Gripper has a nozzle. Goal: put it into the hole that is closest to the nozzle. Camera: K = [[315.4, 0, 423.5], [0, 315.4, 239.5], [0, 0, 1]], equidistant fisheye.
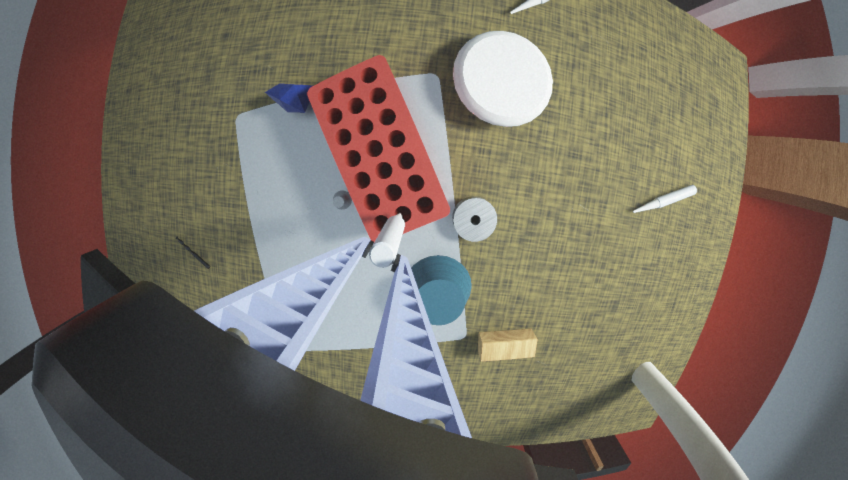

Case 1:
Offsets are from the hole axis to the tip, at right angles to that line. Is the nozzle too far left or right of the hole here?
left
